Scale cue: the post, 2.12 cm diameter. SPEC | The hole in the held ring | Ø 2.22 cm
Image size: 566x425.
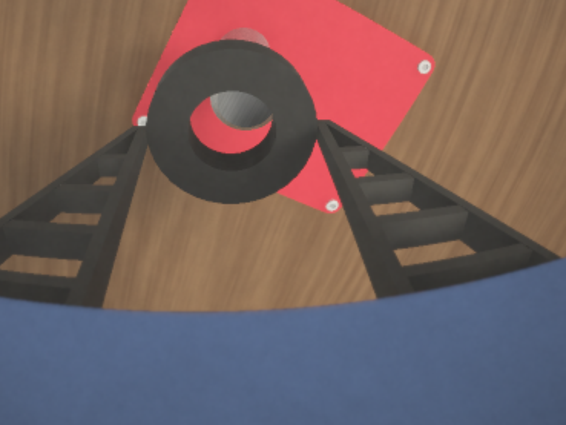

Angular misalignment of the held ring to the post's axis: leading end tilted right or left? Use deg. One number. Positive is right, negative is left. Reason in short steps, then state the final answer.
Leading end at (231, 117)
10 mm back along its center line: (232, 133)
If it were straight, that would be at (231, 133)
The difference has a component of 1.1 px right
At about 4.03 px/mm, that's 1.1 / 4.03 = 0.3 mm
Its back end leans asin(0.3 / 10) = 2° that way, so its leading end points left
=> -2
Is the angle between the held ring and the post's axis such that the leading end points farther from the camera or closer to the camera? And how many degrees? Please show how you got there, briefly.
If it were straight, the held ring would be seen about 24° from end-on
It's seen about 24° from end-on
Its back end leans 24 - 24 = 0°
=> 0°
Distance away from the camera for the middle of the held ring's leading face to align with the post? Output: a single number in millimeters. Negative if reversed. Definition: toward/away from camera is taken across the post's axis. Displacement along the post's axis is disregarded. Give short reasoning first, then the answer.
Leading end at (231, 117), post at (246, 100)
Gap along the axis ≈ 10.4 mm
Pushed straight on, it lands at (231, 102)
Its miss has a component of 1.2 px farther from the camera
Scale that way ≈ 3.19 px/mm
Offset = 1.2 / 3.19 = 0.4 mm
=> -0.4
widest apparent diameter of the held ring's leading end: 159 px
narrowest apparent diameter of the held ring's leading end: 145 px
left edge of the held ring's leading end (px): (151, 119)
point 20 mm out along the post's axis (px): (248, 131)
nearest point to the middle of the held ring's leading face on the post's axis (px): (247, 115)
